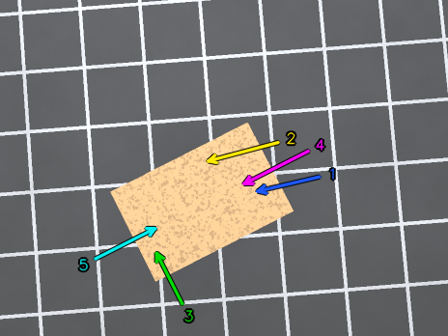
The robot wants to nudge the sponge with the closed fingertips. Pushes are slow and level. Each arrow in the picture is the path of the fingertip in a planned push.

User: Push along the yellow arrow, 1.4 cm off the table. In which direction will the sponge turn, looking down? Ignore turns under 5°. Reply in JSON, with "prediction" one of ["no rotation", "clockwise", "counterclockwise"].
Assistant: {"prediction": "counterclockwise"}
